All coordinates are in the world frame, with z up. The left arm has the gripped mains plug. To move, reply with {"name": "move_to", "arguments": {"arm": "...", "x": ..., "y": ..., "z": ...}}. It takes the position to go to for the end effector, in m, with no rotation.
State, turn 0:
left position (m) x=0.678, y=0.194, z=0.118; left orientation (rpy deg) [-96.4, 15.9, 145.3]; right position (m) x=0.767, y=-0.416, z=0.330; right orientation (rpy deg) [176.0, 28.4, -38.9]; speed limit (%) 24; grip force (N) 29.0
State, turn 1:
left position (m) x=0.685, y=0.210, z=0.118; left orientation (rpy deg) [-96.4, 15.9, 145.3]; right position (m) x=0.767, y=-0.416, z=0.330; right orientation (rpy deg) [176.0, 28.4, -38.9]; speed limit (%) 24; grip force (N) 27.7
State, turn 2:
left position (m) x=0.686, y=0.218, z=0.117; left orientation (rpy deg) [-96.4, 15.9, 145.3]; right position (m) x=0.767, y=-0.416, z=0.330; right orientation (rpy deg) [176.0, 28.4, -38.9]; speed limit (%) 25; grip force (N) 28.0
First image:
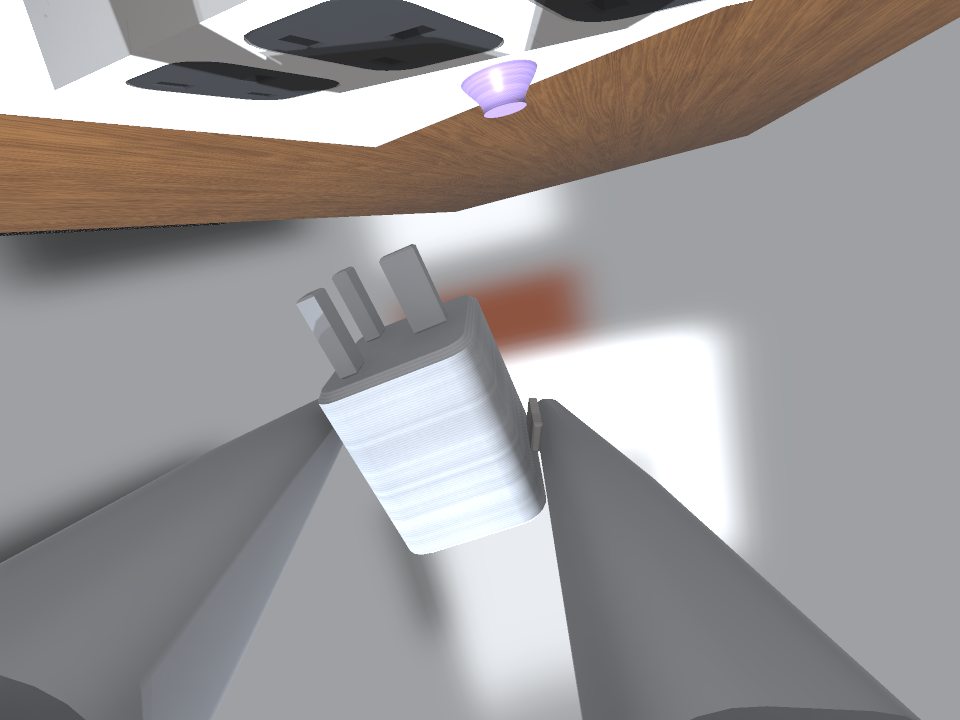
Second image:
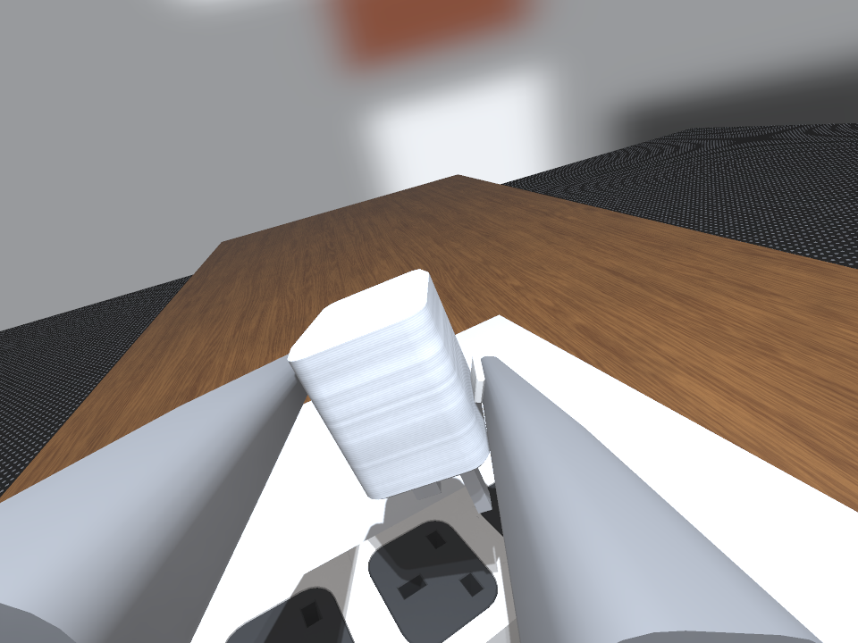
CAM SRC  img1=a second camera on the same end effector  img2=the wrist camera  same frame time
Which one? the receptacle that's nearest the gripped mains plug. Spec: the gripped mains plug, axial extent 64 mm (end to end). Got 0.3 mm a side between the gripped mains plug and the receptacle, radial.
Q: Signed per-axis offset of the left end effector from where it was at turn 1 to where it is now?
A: x=0.001, y=0.008, z=-0.001
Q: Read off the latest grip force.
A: 28.0 N
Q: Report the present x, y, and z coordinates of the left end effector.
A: x=0.686, y=0.218, z=0.117
